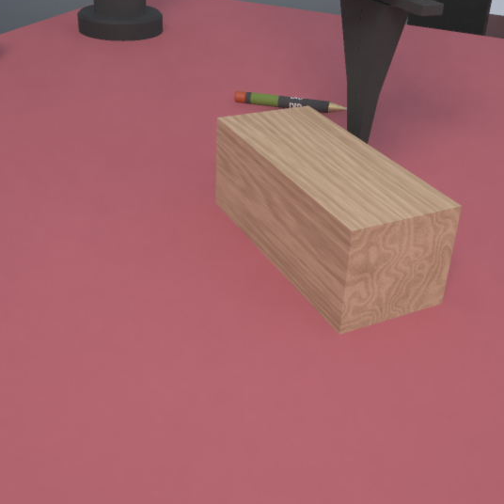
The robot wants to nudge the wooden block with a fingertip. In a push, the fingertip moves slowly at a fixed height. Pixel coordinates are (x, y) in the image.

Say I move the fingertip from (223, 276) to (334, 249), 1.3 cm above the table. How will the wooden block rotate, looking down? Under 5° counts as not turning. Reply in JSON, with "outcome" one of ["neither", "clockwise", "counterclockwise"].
{"outcome": "counterclockwise"}
